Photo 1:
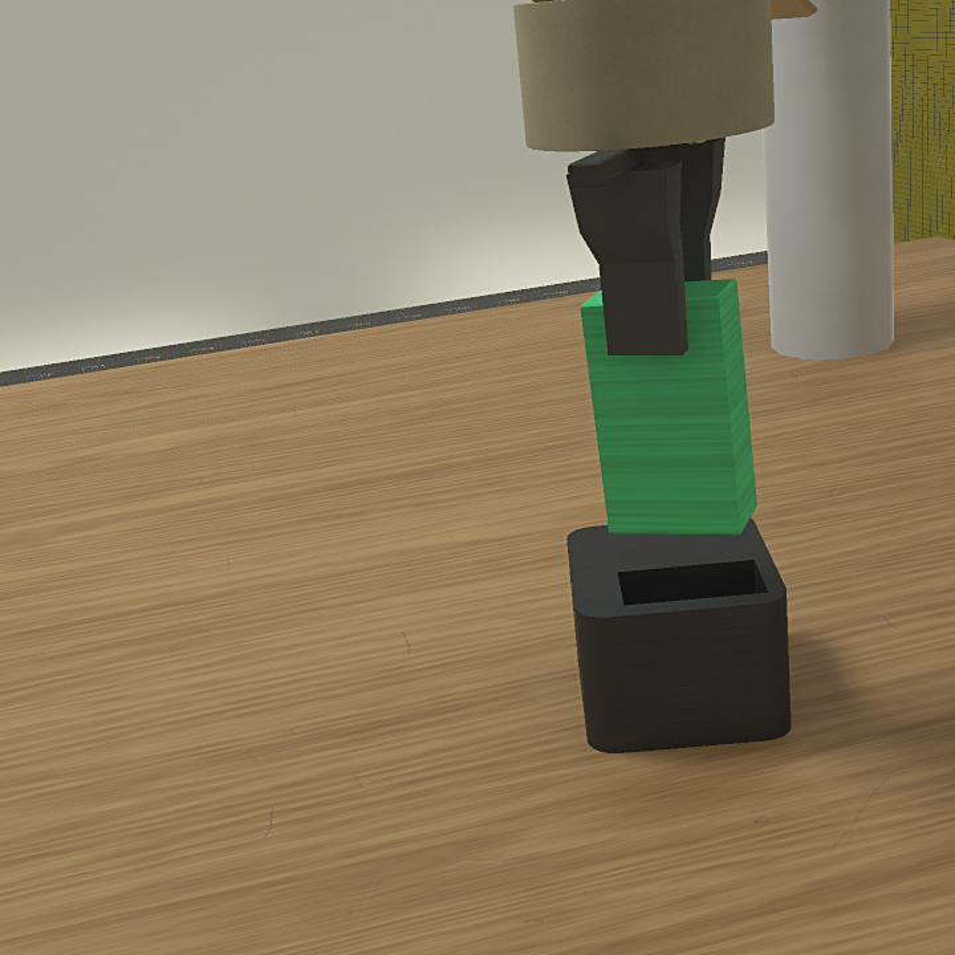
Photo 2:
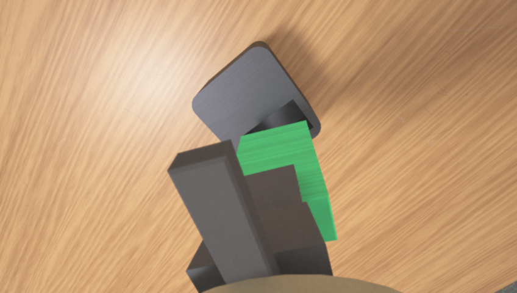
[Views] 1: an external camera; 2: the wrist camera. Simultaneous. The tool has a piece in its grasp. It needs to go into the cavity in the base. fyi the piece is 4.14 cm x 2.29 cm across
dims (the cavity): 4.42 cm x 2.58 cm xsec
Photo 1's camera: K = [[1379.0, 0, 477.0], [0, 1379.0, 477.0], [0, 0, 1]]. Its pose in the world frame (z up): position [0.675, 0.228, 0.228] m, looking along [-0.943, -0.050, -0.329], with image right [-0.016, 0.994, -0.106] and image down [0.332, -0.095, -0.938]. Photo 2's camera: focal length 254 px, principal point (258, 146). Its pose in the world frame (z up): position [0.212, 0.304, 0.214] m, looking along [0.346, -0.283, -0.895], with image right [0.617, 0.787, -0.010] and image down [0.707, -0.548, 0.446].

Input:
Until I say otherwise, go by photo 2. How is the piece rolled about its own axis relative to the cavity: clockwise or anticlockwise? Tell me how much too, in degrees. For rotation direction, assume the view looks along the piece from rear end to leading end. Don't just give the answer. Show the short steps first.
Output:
Across its leading end, its midline runs from (247, 150) to (308, 136)
Matched to the cavity, that would run from (253, 159) to (303, 126)
So it's rolled about 22° clockwise
Answer: clockwise, 22°

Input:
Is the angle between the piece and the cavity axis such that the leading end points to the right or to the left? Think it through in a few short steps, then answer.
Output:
Leading end at (277, 143)
20 mm back along its center line: (277, 159)
If it were straight, that would be at (279, 159)
The difference has a component of 1.5 px to the left
At about 1.76 px/mm, that's 1.5 / 1.76 = 0.9 mm
Its rear end leans asin(0.9 / 20) = 3° that way, so its leading end points to the right
Answer: right
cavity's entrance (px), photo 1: (690, 582)
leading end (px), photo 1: (683, 521)
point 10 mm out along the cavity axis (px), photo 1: (688, 552)
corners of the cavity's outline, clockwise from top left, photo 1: (617, 572), (754, 559), (768, 592), (623, 605)
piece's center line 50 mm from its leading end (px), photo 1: (666, 366)
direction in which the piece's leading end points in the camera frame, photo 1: [0.15, 0.94, 0.31]
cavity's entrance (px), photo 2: (277, 131)
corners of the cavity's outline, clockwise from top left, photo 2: (242, 136), (292, 99), (313, 127), (264, 160)
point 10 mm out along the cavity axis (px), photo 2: (278, 137)
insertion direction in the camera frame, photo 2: [0.01, -0.45, 0.89]
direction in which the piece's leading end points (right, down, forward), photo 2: [0.05, -0.46, 0.89]
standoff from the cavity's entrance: 20.4 mm
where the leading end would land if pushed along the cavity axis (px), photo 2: (275, 131)
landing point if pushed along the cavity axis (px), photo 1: (687, 580)
